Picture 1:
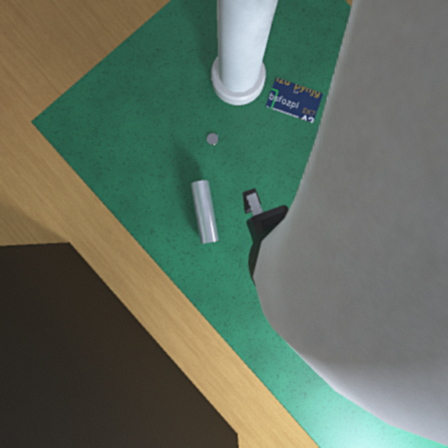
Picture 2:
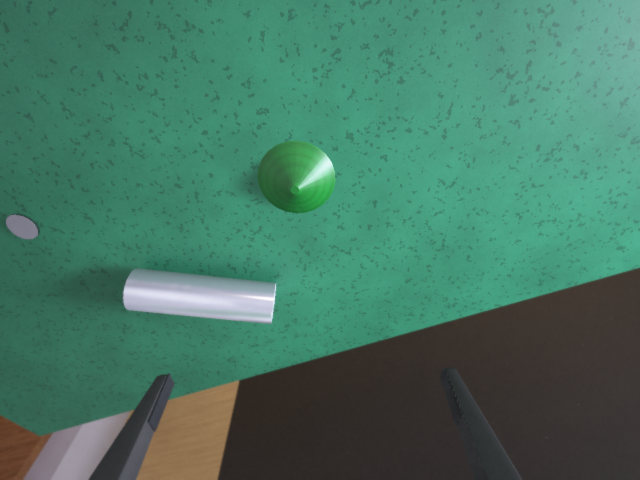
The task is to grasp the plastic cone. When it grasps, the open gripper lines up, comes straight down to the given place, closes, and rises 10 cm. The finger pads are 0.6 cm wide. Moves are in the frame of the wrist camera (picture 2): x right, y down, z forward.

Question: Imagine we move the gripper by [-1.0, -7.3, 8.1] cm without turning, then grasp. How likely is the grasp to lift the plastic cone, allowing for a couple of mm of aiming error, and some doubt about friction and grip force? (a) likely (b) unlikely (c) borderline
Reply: b

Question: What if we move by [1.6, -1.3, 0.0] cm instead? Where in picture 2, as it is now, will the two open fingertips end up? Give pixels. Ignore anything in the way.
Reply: [216, 342] and [485, 335]

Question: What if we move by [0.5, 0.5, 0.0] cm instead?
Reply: [186, 392] and [455, 386]
